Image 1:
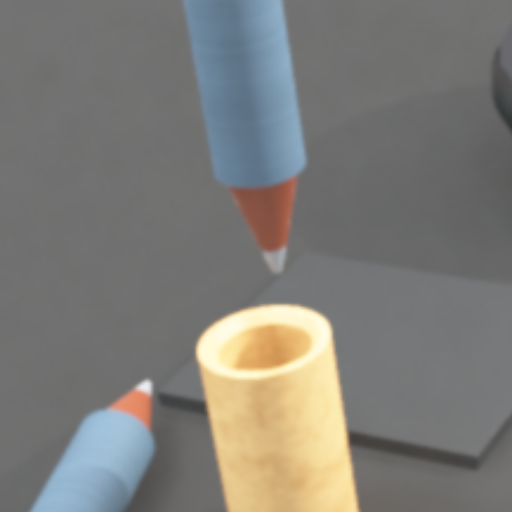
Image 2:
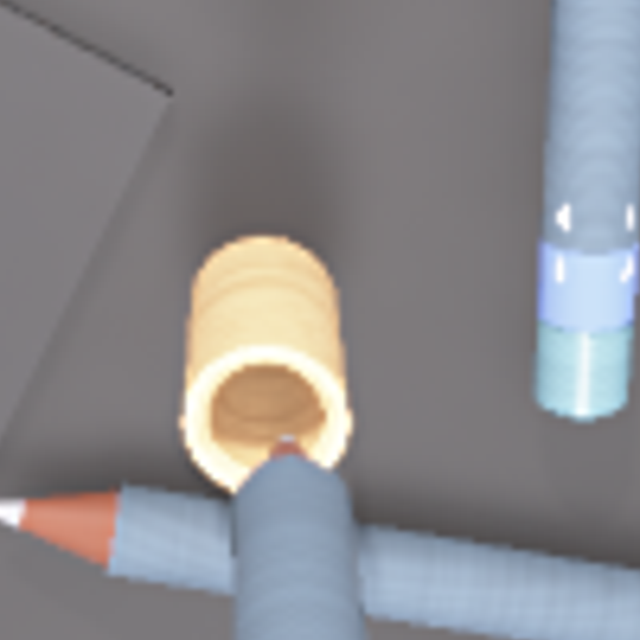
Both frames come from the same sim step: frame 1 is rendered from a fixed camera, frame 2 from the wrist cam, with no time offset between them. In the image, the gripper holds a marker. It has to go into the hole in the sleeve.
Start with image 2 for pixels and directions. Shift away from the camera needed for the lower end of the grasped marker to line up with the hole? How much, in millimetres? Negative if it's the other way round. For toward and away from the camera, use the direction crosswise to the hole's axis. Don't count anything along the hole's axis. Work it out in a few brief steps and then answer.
Image 2: leading end at (286, 439), hole at (266, 422)
Image 1: leading end at (277, 270), hole at (264, 341)
Let g be the gap along the axis, d the offset away from image 2's camera, and s the offset to the right in image 2
s ≈ 2.7 mm
In image 2 it looks 2.3 mm out along the axis: 0.43 g + 0.9 d - 0.01 s = 2.3
In image 1 it looks 11.1 mm out along the axis: 0.86 g + 0.07 d - 0.51 s = 11.1
Solving: g = 14.9 mm, d = -4.5 mm
Answer: +4.5

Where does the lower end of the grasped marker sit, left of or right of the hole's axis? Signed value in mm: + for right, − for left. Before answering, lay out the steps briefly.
Leading end at (286, 439), hole at (266, 422)
Gap along the axis ≈ 14.8 mm
Pushed straight in, it lands at (284, 392)
Its miss has a component of 19.5 px right
Scale that way ≈ 7.34 px/mm
Offset = 19.5 / 7.34 = 2.7 mm
Answer: +2.7
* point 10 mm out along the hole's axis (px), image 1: (255, 290)
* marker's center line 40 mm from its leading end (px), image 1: (240, 49)
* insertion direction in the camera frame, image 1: [0.08, 0.88, 0.47]
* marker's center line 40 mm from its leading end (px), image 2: (297, 593)
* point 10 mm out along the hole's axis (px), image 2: (266, 454)
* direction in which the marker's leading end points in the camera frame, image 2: [-0.10, -0.55, 0.83]
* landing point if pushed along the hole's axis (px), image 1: (289, 346)

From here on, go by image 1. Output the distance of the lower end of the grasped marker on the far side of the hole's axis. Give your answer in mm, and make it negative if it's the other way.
-3.2

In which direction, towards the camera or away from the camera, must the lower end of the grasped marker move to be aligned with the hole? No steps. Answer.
away

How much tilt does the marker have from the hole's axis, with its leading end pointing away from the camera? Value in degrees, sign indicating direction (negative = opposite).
+1
